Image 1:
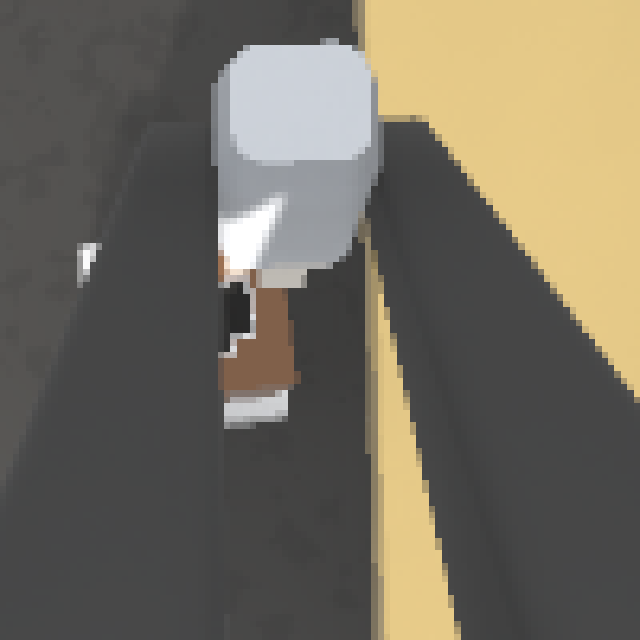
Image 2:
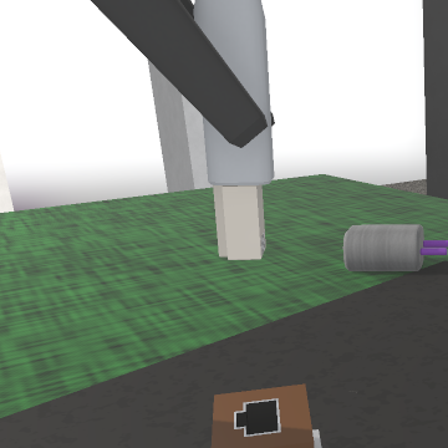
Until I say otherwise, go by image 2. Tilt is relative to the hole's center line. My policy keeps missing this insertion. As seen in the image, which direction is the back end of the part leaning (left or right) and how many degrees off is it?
Right, 2.8 degrees
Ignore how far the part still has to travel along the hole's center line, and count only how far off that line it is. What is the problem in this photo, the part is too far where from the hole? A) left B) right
B
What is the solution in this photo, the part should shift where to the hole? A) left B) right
A
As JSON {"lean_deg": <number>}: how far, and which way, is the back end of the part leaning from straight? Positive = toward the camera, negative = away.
{"lean_deg": -10.9}
